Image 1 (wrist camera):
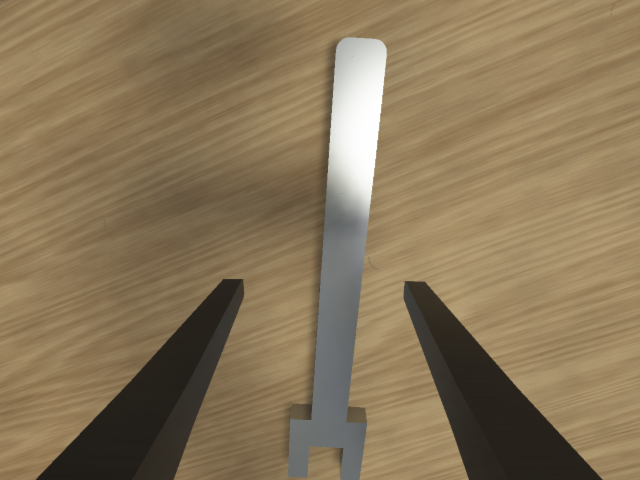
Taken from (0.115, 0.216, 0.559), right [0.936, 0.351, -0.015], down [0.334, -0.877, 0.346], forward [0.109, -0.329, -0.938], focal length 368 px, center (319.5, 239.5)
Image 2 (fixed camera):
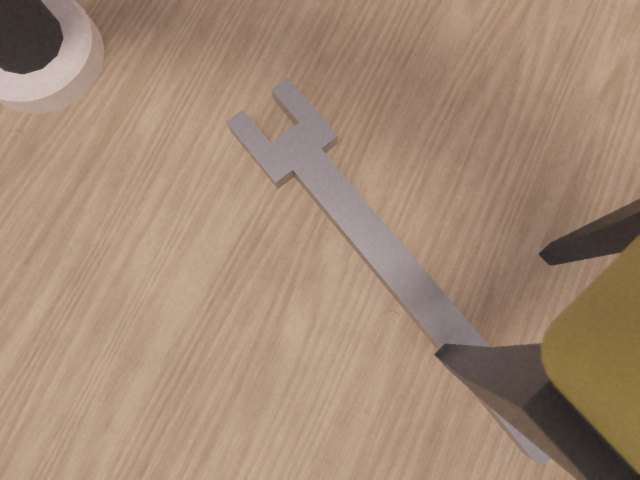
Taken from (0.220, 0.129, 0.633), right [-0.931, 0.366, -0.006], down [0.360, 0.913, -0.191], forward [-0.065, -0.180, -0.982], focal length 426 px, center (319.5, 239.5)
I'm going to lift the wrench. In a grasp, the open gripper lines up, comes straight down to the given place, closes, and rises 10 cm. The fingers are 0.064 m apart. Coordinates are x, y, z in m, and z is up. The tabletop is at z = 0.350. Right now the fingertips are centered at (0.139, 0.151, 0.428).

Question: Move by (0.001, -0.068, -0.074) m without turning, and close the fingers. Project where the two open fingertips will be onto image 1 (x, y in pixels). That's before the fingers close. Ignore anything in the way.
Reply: (239, 322) and (338, 323)

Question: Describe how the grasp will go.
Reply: A finger hits the wrench on the way in.

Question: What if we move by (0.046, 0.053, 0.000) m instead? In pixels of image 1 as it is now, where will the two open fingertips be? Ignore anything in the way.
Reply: (404, 205) and (580, 207)

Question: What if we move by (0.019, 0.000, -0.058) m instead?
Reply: (298, 249) and (414, 250)

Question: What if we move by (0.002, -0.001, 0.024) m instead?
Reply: (233, 323) and (421, 326)

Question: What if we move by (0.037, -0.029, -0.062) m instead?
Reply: (311, 299) and (419, 300)
